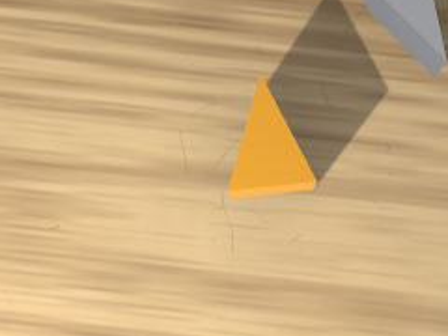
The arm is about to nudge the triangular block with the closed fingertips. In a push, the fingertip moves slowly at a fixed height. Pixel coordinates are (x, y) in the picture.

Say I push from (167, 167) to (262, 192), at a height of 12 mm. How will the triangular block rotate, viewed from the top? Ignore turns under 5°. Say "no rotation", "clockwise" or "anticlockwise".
anticlockwise

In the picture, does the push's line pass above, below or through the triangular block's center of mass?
Below it

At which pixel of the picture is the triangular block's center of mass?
(268, 153)

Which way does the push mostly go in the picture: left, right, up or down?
right
